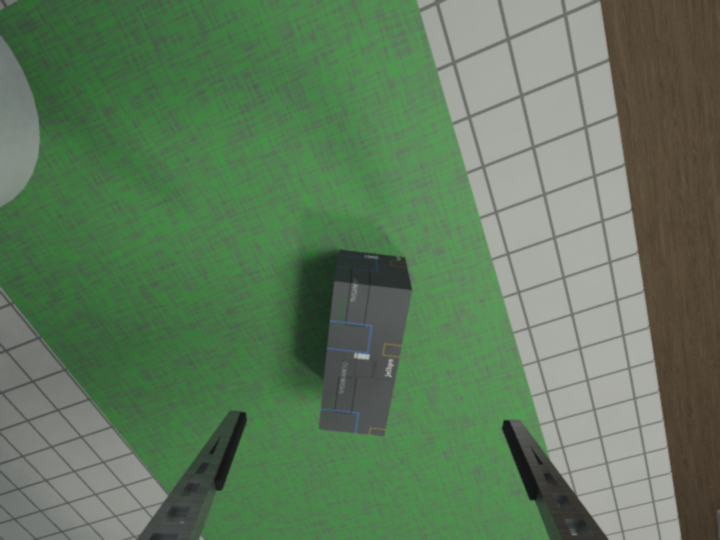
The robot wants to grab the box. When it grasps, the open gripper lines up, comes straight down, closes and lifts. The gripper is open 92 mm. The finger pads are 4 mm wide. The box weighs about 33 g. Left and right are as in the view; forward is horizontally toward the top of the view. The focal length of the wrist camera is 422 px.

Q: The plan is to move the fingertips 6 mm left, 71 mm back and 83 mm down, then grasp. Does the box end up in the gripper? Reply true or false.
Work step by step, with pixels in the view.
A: Open fingertips: (284, 408) and (436, 413)
Their height above the table: 14 mm
Way in: clear.
Between the pads: nothing. They close 5 mm to the side of it.
Answer: false
